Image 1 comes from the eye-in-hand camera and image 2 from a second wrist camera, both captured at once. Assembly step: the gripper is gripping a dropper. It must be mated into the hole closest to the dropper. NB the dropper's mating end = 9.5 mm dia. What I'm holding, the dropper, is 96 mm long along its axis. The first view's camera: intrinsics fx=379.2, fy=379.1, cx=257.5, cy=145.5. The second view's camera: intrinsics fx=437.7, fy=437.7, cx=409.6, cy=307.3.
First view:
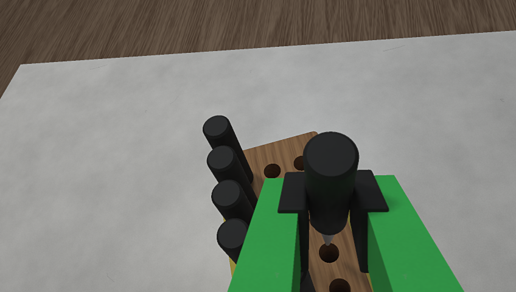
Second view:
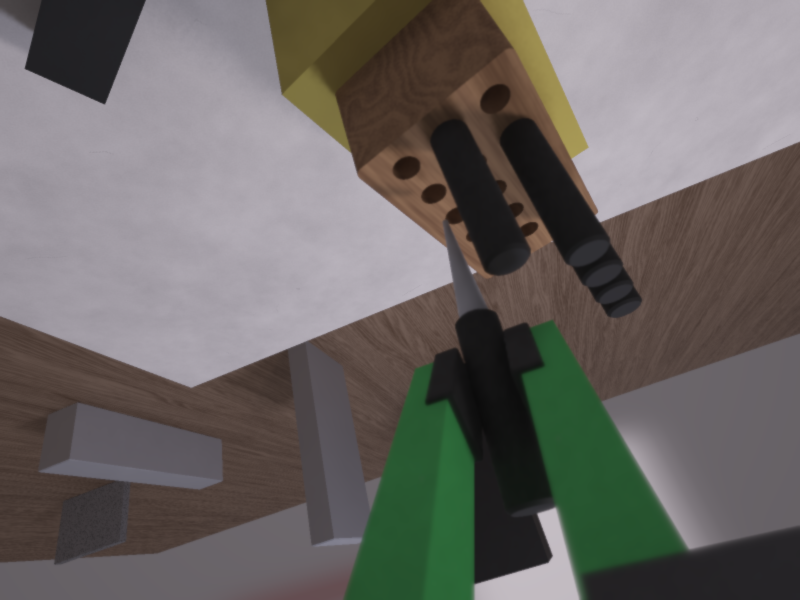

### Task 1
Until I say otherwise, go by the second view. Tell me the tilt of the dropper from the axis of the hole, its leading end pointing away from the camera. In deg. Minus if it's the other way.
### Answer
+5
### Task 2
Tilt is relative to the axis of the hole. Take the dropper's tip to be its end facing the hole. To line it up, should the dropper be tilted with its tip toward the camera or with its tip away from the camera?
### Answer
Tilt it 5° with its tip toward the camera.
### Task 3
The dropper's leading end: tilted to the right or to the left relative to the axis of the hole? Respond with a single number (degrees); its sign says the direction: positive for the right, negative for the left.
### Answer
+3
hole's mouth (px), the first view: [328, 252]
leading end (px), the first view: [327, 243]
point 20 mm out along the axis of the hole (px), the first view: [327, 239]
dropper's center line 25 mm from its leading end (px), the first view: [328, 229]
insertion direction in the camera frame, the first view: [0.20, 0.53, 0.83]
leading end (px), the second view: [445, 221]
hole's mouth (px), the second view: [433, 193]
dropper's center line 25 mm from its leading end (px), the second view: [461, 275]
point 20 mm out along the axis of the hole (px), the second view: [449, 233]
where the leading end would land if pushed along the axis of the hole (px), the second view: [433, 193]
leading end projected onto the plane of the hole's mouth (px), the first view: [328, 252]
